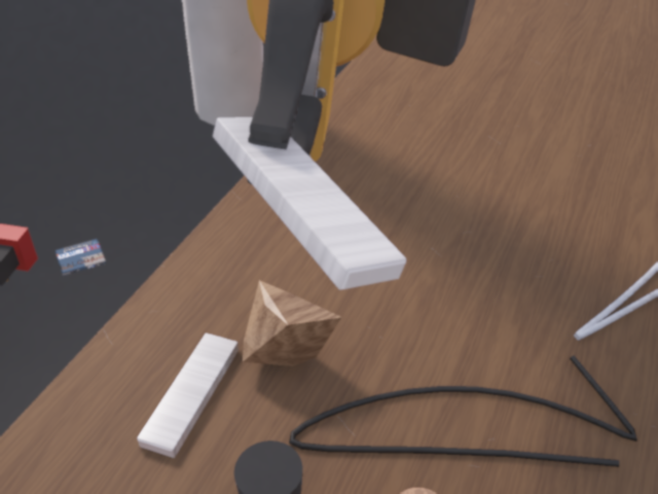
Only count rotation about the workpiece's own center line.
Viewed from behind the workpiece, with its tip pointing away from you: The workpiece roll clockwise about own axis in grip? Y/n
No
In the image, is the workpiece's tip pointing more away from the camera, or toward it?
Toward
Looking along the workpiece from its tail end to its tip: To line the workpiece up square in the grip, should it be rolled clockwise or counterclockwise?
Clockwise
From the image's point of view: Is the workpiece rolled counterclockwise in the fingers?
No
